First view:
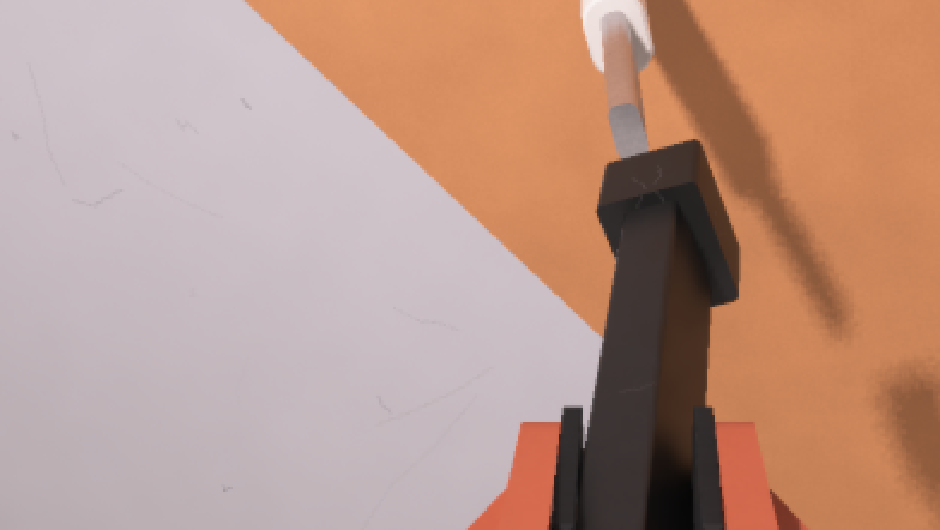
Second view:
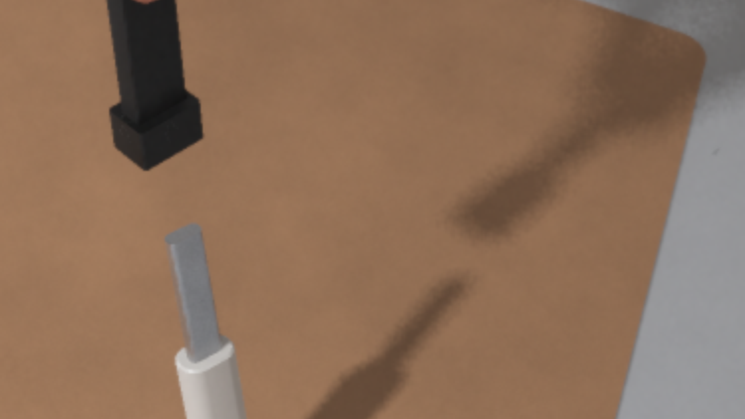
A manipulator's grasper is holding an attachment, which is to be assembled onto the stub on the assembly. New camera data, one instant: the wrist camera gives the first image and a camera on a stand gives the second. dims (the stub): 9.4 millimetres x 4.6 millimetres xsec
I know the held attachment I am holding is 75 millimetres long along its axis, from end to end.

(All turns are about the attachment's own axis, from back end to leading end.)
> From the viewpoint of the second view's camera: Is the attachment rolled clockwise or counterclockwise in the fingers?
counterclockwise
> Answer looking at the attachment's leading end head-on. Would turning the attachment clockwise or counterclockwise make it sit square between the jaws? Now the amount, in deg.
counterclockwise, 19 deg
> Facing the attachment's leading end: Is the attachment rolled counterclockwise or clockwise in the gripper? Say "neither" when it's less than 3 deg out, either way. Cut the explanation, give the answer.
clockwise
